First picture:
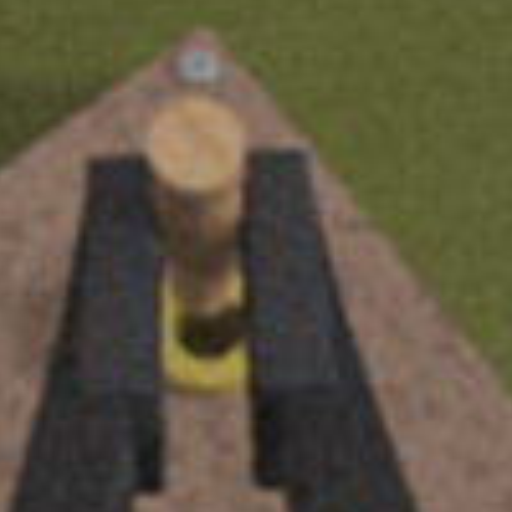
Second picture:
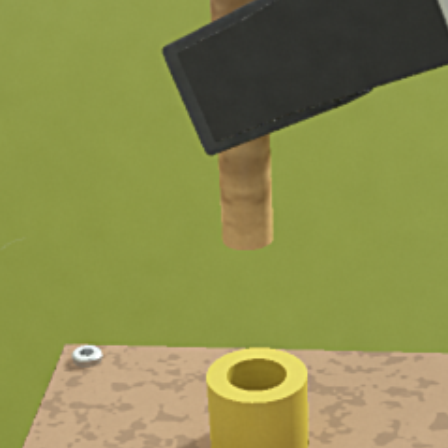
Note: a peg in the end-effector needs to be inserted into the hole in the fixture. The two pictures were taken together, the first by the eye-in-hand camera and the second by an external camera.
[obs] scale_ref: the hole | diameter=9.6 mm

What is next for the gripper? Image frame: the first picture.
It's lined up and straight, so guide it straight in.
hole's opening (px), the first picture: [208, 325]
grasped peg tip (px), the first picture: [201, 283]
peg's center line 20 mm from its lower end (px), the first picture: [199, 237]
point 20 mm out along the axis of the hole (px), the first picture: [207, 292]
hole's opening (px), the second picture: [256, 374]
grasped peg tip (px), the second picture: [247, 238]
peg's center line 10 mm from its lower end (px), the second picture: [245, 177]
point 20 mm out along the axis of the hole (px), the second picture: [252, 263]
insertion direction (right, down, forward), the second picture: [0.08, 0.84, 0.54]
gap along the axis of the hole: 24.5 mm
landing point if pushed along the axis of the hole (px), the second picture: [253, 376]
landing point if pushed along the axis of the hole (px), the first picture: [203, 325]
